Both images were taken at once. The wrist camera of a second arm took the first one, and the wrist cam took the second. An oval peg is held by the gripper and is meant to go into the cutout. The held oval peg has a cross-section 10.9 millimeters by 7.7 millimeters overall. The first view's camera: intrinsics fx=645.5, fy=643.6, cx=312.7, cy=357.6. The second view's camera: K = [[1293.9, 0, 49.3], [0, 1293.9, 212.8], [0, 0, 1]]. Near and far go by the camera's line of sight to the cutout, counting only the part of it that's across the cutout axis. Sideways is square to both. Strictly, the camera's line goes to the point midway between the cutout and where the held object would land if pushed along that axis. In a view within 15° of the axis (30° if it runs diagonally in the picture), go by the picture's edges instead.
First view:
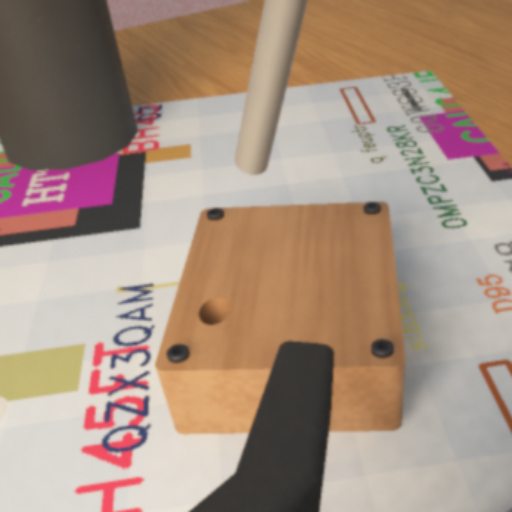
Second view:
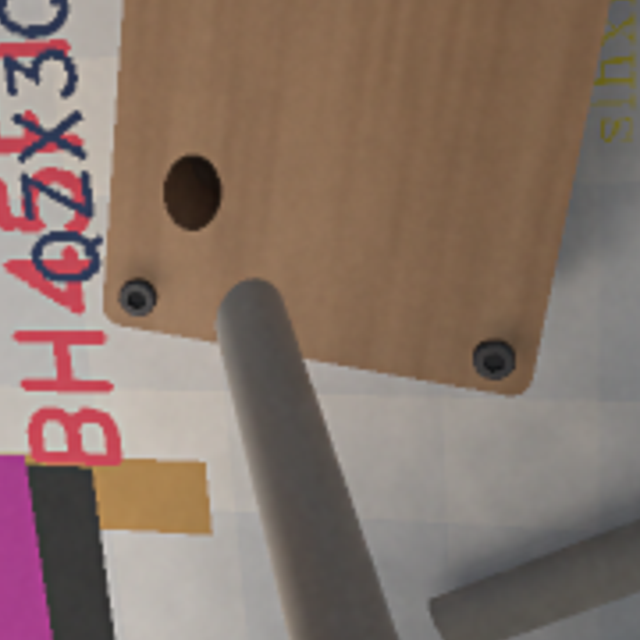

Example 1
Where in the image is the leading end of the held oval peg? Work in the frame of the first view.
[251, 161]
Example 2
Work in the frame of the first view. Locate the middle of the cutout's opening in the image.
[214, 311]
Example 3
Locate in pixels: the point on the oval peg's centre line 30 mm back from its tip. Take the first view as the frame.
[280, 26]
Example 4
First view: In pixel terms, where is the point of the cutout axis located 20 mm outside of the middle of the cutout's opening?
[201, 248]
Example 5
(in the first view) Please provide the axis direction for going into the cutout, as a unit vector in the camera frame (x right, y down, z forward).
[0.06, 0.73, 0.68]
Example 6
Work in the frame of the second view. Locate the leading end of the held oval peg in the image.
[250, 321]
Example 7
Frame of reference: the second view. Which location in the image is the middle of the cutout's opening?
[192, 193]
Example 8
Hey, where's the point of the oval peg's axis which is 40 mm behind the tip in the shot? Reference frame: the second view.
[322, 571]
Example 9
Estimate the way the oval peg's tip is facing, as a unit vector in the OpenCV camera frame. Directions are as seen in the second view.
[-0.01, -0.44, 0.90]
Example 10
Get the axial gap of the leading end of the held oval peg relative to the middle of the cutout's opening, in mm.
41.7 mm
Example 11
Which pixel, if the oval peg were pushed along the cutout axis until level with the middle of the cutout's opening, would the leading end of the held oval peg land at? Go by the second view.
[300, 199]
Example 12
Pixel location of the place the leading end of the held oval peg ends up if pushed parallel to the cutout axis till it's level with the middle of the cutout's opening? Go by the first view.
[270, 306]
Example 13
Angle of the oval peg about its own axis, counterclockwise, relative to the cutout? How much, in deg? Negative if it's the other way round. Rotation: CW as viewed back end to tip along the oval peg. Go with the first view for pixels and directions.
0
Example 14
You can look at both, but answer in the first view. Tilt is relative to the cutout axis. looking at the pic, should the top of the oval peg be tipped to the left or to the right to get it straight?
left
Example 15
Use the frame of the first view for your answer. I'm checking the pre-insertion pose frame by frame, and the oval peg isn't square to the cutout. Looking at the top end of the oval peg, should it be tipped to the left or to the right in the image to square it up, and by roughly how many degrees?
To the left, about 17°
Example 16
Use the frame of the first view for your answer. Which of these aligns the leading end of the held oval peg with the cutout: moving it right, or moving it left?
Left
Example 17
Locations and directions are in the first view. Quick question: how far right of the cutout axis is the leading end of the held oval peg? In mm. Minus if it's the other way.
15.1
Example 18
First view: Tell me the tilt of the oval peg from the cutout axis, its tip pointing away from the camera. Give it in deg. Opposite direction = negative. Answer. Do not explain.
9
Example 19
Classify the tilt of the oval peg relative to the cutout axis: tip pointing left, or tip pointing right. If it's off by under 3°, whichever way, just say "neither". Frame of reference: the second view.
Left
